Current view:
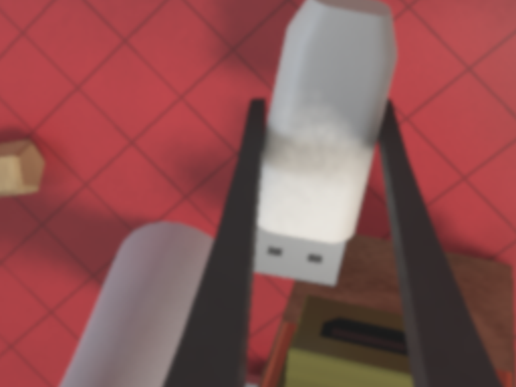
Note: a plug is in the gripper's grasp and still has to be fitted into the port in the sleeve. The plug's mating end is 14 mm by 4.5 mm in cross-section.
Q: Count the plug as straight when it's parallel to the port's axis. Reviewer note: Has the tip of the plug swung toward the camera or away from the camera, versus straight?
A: The tip has swung 2° toward the camera.
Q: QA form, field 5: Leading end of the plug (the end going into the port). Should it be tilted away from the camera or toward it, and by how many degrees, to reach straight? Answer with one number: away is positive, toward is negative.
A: 2°
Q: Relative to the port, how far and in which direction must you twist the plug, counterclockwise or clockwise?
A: Twist it 12° clockwise.
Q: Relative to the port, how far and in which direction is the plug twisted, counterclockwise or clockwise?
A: It's twisted 12° counterclockwise.
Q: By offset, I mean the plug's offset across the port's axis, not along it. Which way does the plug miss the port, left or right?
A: left
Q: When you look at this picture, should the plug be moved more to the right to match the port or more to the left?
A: right
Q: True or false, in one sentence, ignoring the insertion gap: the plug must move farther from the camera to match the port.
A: False, it must not move farther from the camera.
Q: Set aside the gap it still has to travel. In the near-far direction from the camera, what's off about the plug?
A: It's too far from the camera.
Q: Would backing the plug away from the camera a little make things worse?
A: Yes
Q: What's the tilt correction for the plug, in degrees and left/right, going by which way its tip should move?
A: 7° right
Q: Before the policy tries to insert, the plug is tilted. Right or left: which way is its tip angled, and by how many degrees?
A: Left, 7 degrees
